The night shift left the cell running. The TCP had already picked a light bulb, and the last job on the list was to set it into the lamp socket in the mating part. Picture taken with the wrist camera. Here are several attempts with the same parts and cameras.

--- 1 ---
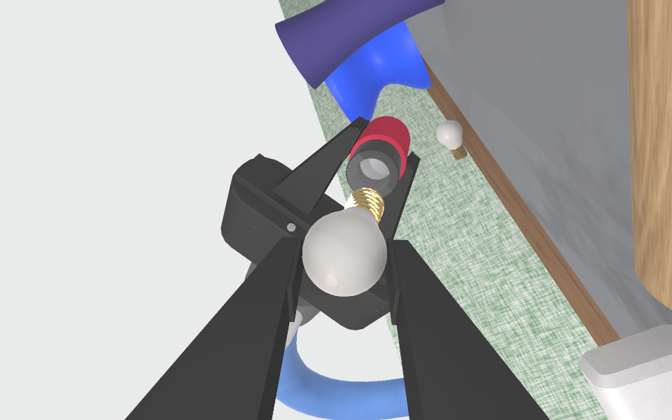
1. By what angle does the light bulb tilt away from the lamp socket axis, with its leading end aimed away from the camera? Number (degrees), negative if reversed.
-7
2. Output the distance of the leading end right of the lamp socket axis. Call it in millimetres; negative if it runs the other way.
1.8
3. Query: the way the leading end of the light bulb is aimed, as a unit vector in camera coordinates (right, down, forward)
[0.30, -0.53, 0.79]

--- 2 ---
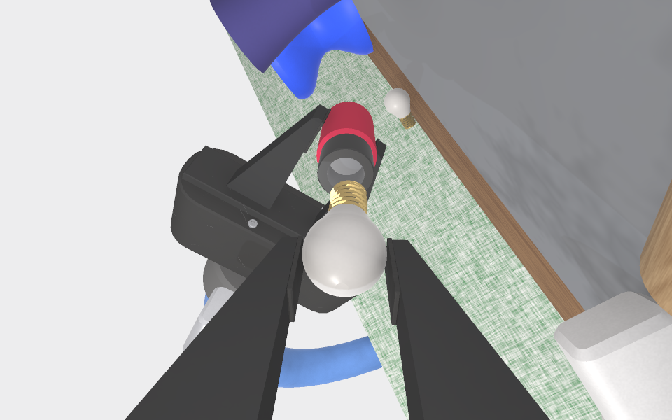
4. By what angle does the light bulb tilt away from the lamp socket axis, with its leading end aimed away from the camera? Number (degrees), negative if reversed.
-7
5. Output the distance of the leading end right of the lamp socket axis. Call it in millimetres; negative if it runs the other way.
1.3
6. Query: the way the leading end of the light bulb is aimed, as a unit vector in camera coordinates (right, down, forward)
[0.07, -0.65, 0.76]

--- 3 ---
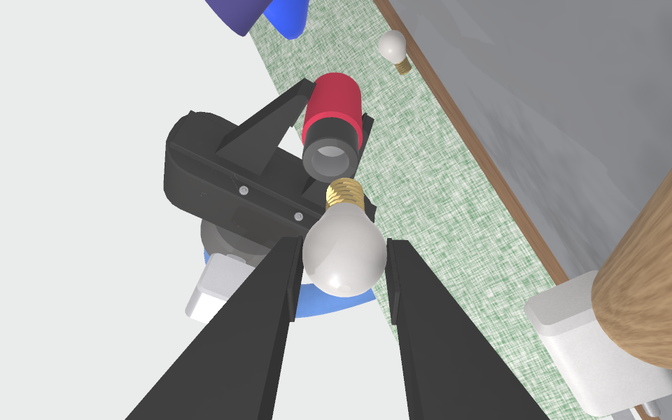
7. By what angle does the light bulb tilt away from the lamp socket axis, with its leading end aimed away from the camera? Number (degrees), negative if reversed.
1
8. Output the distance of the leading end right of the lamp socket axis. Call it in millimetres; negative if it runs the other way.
5.4
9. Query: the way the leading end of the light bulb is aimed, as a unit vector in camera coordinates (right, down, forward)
[0.03, -0.68, 0.73]
